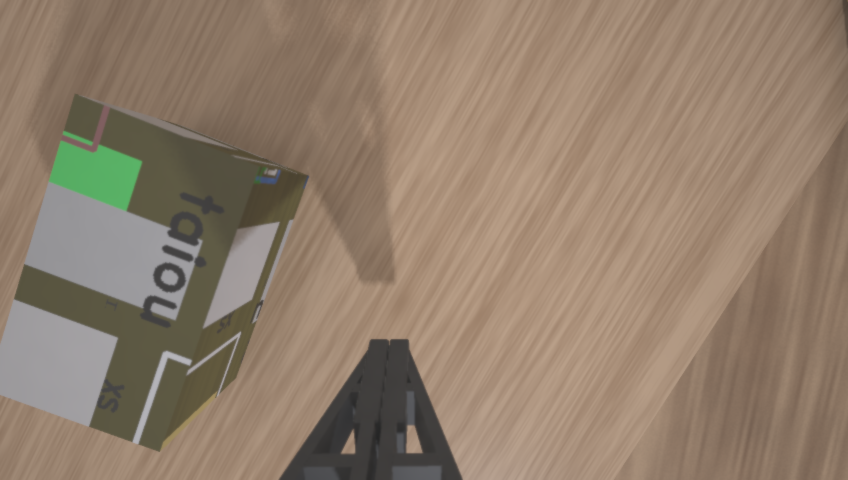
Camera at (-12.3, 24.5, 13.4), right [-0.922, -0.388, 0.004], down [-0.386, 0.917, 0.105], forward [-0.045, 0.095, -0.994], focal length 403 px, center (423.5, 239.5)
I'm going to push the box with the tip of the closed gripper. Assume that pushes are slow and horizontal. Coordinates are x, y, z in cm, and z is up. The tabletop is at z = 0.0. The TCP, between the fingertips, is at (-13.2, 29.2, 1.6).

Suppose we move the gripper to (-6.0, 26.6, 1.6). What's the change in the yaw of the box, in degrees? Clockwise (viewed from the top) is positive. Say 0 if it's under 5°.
-38

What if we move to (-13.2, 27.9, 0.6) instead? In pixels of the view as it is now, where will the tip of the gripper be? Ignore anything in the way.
(407, 308)

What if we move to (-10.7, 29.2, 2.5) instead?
(302, 332)

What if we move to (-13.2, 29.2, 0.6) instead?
(392, 342)
